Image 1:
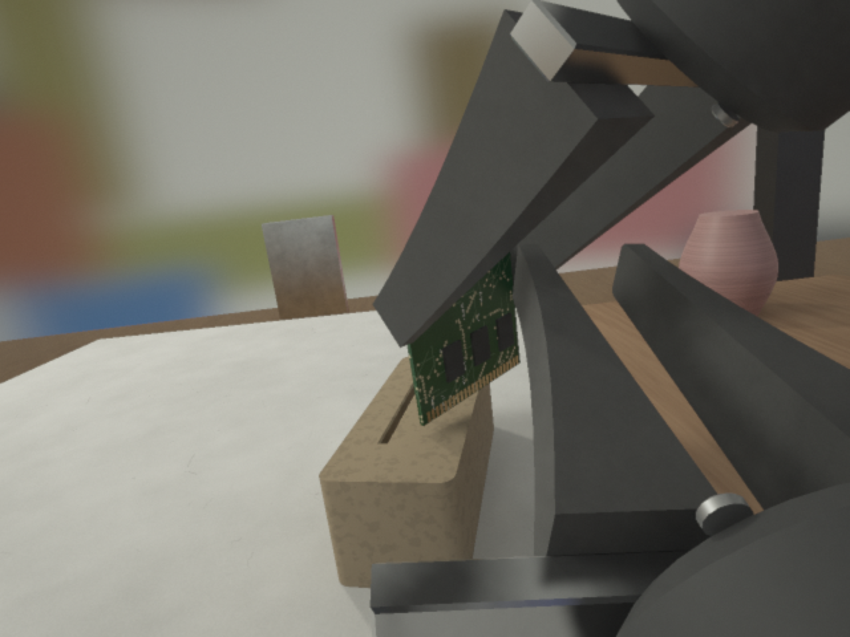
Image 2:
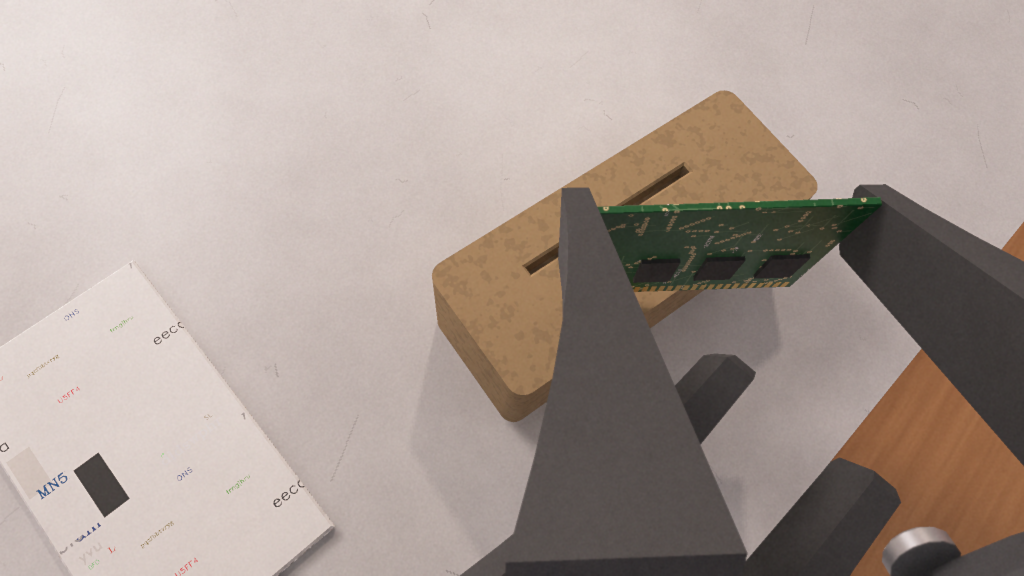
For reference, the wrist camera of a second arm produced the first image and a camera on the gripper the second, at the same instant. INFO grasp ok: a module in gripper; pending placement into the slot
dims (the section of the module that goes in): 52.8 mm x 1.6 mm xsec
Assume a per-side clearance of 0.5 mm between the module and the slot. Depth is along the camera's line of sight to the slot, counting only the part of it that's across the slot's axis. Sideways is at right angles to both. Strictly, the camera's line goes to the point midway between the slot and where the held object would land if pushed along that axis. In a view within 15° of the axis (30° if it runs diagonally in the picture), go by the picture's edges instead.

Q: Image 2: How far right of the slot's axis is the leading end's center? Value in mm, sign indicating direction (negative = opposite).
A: 24.4

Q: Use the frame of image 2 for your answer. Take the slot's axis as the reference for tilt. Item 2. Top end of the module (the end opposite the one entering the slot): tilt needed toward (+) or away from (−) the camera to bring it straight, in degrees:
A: -4°

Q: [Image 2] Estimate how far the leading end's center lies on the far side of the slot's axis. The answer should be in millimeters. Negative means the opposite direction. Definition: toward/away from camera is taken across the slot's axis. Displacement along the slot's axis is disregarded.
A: -10.0

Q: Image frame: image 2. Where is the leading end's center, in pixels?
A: [682, 287]

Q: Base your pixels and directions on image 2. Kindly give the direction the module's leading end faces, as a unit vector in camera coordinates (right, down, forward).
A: [0.01, 0.33, 0.95]

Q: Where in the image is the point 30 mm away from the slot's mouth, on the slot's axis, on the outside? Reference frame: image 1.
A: [393, 327]

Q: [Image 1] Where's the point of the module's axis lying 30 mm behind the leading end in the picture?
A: [464, 311]

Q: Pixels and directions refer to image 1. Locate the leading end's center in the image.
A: [475, 391]

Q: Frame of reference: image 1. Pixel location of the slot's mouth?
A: [404, 405]

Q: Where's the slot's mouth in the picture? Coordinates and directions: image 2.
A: [610, 217]

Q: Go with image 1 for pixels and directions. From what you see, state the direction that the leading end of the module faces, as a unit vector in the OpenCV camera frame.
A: [0.14, 0.94, 0.32]

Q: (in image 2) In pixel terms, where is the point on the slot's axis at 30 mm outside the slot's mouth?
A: [636, 155]

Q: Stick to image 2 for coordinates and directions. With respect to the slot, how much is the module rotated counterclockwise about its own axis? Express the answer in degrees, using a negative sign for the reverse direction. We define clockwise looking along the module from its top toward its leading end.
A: -34

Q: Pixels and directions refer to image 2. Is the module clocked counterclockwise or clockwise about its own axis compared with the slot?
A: clockwise

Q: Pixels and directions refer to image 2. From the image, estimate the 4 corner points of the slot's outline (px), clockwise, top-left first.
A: [525, 266], [684, 164], [690, 171], [531, 274]

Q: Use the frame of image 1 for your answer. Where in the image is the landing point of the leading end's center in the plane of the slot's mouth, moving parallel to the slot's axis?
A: [476, 403]

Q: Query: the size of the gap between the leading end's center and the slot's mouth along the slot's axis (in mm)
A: 4.7 mm

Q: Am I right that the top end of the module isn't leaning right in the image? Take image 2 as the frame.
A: Yes

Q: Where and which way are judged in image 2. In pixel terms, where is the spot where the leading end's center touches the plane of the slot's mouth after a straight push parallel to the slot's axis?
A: [676, 294]

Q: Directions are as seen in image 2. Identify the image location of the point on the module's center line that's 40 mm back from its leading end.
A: [728, 219]

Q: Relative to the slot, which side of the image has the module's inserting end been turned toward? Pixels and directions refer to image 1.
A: Right

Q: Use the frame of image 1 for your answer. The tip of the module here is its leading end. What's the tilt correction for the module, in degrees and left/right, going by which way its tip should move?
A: 2° left
